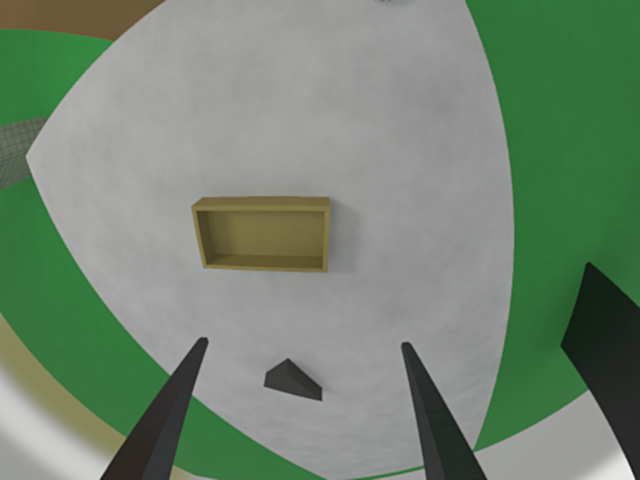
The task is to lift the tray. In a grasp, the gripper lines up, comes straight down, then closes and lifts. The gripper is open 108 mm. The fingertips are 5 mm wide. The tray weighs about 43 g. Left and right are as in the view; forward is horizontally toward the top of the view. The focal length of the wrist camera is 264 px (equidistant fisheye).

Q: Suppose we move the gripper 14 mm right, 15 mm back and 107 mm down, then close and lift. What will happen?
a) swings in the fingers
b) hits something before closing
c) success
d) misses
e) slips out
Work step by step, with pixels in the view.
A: Open fingertips: [266, 264] and [385, 265]
Their height above the table: 11 mm
Way in: a finger hits the tray at [263, 270].
Answer: b

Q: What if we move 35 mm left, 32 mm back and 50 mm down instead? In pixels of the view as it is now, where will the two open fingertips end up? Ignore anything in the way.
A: [199, 317] and [333, 323]

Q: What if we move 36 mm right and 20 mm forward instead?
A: [265, 318] and [470, 312]

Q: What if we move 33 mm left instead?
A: [160, 332] and [340, 346]
